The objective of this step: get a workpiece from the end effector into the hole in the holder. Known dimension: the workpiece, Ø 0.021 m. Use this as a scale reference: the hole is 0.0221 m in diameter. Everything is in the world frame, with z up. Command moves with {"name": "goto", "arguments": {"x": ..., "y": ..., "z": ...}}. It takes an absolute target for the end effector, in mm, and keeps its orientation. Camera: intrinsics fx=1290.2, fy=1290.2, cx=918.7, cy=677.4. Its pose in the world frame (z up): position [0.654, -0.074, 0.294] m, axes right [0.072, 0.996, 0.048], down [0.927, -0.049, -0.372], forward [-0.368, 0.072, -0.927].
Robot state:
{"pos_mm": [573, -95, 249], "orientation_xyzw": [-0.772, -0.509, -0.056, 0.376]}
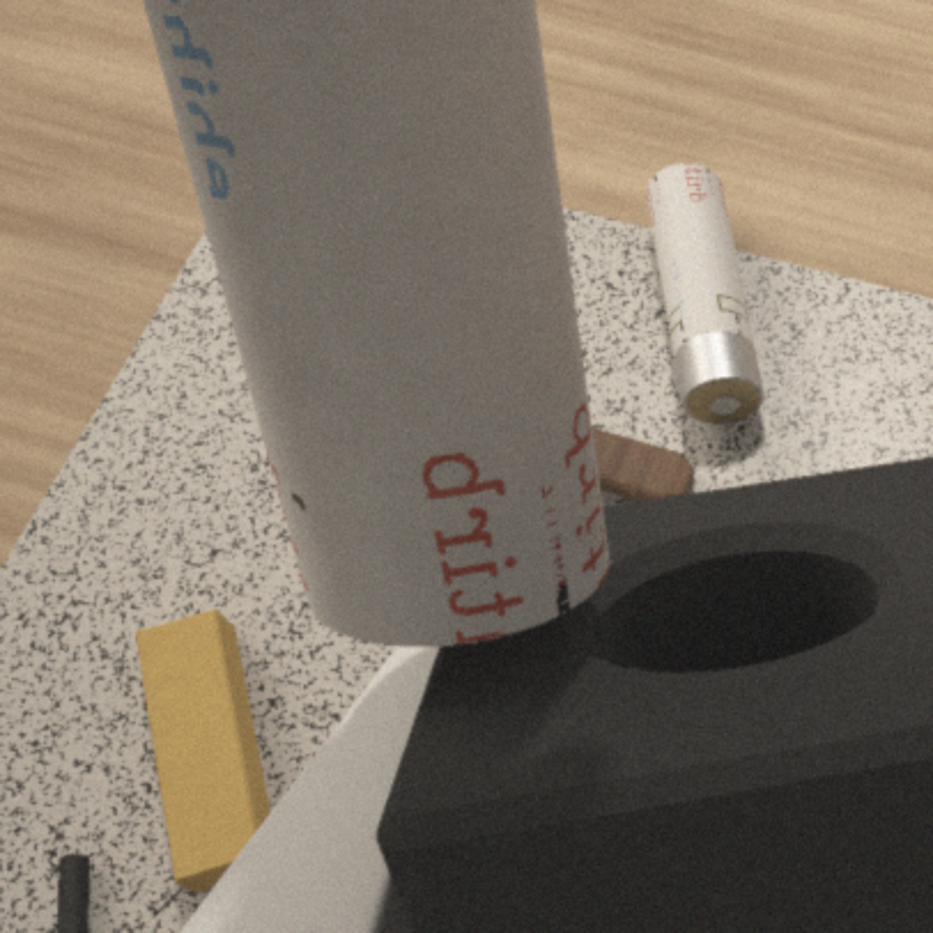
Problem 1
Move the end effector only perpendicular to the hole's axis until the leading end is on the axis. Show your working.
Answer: Now at [573, -95, 249]
Move by [-3, 19, 0]
x: 573 - 3 = 570
y: -95 + 19 = -76
z: 249 + 0 = 249
=> {"name": "goto", "arguments": {"x": 570, "y": -76, "z": 249}}
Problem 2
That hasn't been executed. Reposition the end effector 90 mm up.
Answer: {"name": "goto", "arguments": {"x": 573, "y": -95, "z": 339}}
